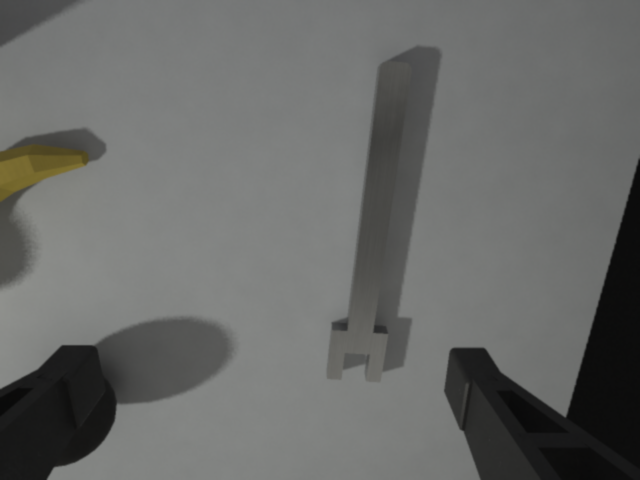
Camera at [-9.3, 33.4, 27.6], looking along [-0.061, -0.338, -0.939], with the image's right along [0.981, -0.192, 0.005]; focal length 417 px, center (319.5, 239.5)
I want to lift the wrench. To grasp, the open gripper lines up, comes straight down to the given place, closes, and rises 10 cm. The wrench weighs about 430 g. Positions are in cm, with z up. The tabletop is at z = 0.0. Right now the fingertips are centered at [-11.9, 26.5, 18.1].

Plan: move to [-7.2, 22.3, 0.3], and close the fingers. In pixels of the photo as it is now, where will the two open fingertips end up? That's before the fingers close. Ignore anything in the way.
[311, 245] and [445, 246]

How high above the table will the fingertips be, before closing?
0.3 cm

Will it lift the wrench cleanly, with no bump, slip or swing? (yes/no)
yes

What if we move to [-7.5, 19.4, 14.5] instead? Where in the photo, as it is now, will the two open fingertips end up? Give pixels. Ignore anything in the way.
[312, 437] and [544, 438]

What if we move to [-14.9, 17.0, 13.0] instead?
[169, 476] and [369, 477]
